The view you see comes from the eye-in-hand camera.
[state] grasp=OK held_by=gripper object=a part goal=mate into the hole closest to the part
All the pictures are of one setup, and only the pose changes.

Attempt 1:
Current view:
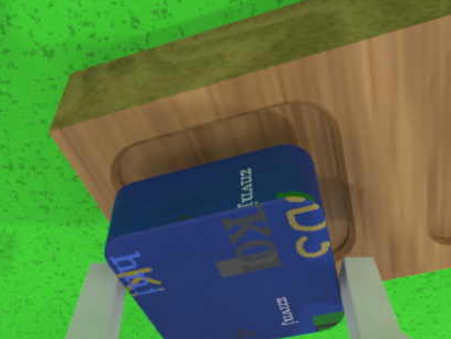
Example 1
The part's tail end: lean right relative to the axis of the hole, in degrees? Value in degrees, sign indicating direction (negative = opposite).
-0.2
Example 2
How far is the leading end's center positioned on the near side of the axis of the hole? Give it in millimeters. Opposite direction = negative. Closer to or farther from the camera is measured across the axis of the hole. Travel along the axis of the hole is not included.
-0.6
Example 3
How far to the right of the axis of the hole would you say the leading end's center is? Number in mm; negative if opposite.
-3.0
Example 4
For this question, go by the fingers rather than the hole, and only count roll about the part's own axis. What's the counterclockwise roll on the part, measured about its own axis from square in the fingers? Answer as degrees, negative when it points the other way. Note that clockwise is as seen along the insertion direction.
15.9
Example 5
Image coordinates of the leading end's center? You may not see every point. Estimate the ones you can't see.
[232, 236]
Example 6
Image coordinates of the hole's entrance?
[241, 213]

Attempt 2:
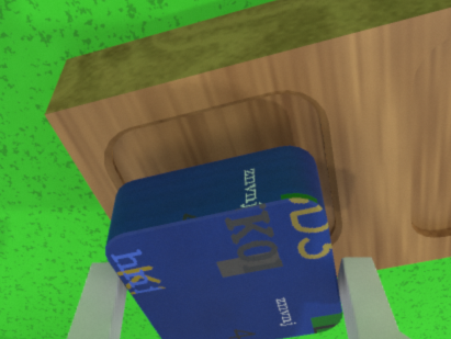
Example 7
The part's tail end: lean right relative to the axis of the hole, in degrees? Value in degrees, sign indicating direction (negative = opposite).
-0.1
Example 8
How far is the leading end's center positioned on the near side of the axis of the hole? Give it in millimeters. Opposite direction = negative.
-0.4
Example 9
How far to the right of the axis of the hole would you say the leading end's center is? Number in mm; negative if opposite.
-0.1
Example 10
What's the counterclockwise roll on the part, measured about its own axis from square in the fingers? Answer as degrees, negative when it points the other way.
14.2
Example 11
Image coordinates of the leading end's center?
[232, 236]
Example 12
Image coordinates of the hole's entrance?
[231, 200]

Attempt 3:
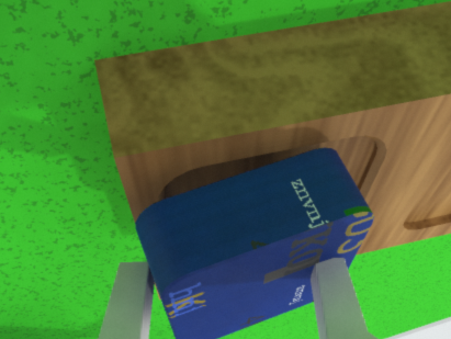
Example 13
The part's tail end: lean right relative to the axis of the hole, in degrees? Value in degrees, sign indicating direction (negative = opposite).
7.4
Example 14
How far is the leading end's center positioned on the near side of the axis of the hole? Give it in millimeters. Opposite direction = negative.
12.0
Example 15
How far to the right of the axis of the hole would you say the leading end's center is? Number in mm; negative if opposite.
-9.8
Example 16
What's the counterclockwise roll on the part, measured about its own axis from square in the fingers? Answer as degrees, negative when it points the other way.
-0.8
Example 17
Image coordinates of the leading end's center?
[238, 228]
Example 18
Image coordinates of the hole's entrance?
[268, 217]

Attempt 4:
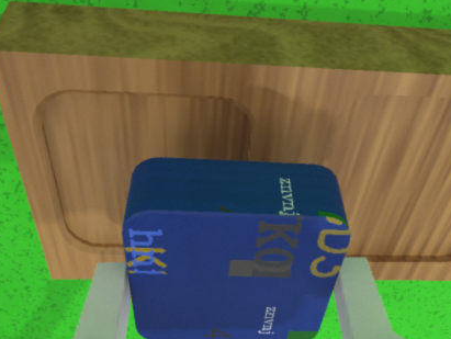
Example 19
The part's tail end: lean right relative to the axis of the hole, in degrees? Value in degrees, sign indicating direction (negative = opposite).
-2.8
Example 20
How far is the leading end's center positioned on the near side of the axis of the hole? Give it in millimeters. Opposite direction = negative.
1.8
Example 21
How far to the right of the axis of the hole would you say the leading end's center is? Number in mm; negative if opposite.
24.5
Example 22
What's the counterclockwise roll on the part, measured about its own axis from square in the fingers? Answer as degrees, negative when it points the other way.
-4.5
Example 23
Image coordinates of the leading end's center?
[231, 236]
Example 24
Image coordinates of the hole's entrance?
[151, 186]

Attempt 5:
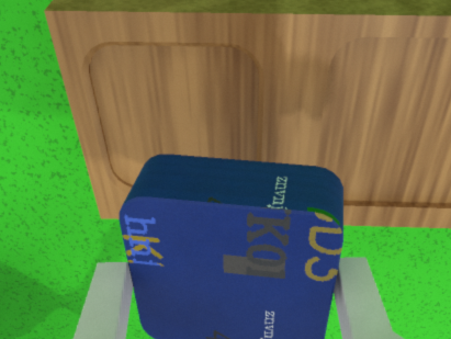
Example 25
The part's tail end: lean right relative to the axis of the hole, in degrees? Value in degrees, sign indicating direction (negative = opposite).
-6.4
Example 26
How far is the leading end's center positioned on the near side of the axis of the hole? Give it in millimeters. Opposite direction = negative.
6.8
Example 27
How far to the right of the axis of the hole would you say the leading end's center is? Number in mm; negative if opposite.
26.4
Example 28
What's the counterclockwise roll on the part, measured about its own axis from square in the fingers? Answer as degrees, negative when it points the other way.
-0.5
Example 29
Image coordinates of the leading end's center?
[240, 240]
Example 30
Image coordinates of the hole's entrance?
[178, 129]

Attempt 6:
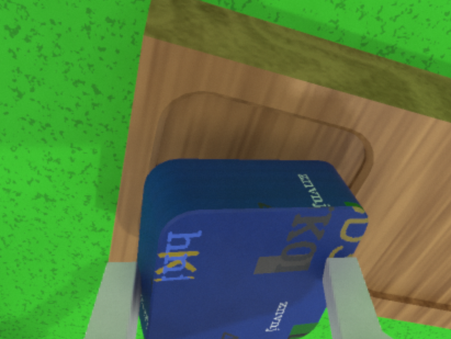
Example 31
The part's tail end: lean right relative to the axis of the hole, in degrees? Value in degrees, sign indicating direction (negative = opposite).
15.6
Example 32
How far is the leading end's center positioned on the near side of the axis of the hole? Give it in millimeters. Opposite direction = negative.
1.8
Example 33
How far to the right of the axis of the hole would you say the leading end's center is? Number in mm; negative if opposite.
-5.8
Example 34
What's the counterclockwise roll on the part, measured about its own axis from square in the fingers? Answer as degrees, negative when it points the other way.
-12.9
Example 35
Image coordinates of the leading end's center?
[231, 237]
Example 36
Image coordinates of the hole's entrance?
[248, 199]

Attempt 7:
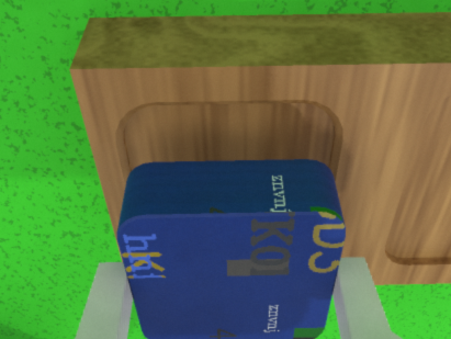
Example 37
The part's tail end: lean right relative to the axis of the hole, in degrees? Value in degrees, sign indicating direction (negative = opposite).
0.0
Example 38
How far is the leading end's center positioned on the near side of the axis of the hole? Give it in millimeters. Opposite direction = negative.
0.0
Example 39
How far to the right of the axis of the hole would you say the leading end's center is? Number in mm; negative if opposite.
0.0
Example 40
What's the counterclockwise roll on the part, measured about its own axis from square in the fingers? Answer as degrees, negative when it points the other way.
0.0
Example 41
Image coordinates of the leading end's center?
[231, 236]
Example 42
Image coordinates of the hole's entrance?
[230, 195]

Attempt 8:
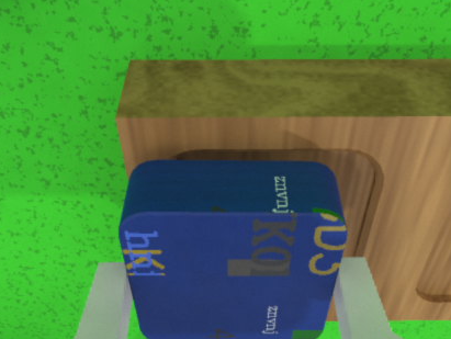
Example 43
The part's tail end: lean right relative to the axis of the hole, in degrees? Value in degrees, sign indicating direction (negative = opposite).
-0.6
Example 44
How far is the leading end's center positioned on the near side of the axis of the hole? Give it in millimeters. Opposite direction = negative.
8.3
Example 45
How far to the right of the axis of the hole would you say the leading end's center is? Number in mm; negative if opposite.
-10.4
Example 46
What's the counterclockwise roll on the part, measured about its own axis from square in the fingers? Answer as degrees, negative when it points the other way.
-1.2
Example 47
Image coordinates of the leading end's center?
[232, 236]
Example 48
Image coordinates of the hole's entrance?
[266, 236]
